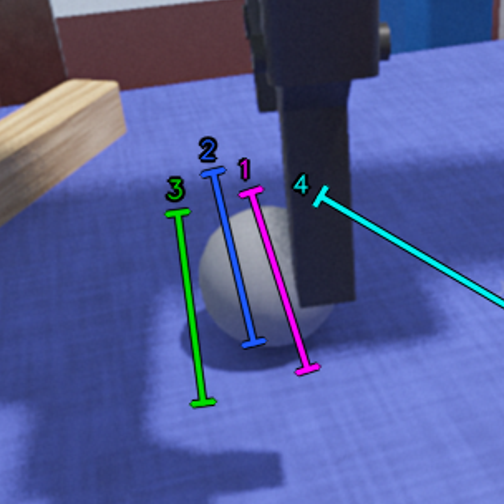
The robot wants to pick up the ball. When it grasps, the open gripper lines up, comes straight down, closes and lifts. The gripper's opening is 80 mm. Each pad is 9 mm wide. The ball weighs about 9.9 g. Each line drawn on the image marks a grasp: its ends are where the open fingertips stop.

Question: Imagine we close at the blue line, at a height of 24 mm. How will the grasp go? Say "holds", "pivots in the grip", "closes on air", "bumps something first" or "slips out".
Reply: slips out
